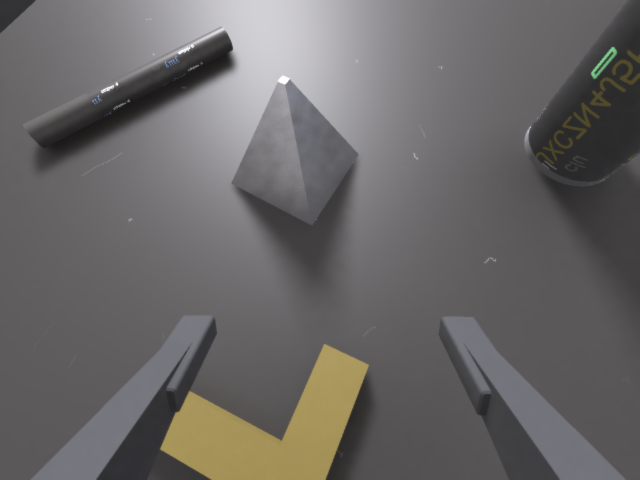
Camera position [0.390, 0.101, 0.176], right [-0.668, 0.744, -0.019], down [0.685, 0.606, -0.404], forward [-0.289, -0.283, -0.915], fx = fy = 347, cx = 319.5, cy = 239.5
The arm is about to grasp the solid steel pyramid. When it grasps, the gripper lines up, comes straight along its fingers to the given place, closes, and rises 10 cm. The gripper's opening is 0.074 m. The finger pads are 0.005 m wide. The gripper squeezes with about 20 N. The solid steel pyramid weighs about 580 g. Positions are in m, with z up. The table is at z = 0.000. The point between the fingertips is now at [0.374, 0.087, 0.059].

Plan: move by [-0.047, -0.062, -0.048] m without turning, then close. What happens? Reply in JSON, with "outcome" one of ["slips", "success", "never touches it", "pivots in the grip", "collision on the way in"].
{"outcome": "slips"}
